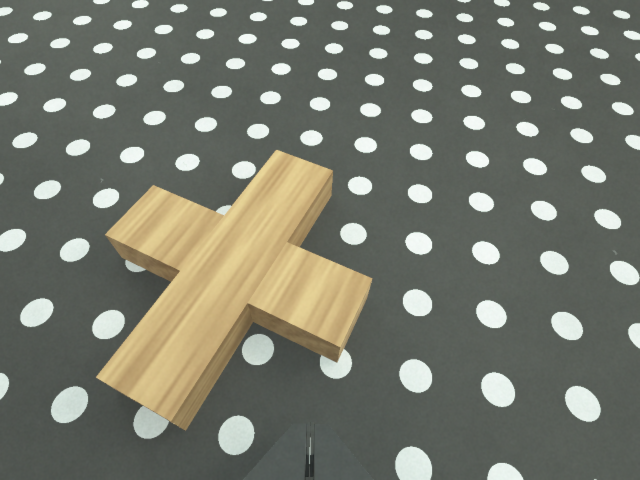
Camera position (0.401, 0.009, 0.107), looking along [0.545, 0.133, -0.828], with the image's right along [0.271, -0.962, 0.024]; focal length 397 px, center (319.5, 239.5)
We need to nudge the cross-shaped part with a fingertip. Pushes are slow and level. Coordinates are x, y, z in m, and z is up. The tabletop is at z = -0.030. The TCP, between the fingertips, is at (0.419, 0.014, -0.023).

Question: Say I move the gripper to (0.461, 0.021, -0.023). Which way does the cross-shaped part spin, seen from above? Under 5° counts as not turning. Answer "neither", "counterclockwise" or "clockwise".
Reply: counterclockwise

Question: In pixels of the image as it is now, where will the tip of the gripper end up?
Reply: (322, 303)

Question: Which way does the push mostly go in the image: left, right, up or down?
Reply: up

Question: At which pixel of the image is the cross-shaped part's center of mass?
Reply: (238, 267)
